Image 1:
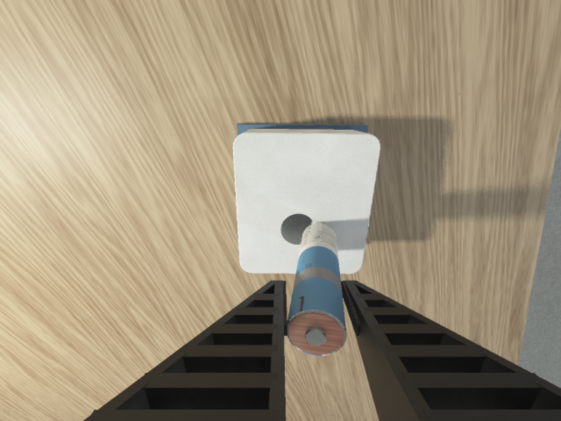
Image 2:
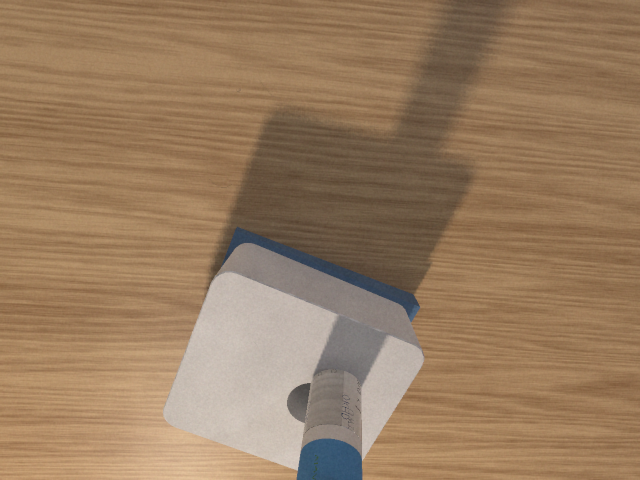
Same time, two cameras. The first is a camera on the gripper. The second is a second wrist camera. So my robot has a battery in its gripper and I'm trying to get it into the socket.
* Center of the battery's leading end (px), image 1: (319, 237)
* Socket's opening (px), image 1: (297, 229)
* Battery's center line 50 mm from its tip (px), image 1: (316, 300)
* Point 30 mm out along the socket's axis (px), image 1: (302, 260)
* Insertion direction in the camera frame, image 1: [0.00, -0.37, 0.93]
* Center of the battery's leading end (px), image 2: (335, 387)
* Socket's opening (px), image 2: (312, 403)
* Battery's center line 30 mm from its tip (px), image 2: (329, 473)
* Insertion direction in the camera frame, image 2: [0.02, -0.30, 0.96]
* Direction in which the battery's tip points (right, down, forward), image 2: [0.10, -0.43, 0.90]
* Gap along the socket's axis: 1.5 mm
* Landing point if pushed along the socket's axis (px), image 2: (335, 384)
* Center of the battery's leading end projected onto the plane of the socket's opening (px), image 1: (318, 236)

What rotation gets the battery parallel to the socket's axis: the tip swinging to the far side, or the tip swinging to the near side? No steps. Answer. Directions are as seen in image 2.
Far side

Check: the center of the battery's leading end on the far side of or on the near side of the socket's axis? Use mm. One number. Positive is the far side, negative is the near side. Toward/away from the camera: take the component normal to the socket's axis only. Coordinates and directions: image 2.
-9.0

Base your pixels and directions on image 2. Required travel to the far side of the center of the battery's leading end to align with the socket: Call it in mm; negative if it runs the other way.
9.0

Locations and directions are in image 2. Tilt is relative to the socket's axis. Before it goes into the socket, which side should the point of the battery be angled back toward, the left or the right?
It should be angled back toward the left.
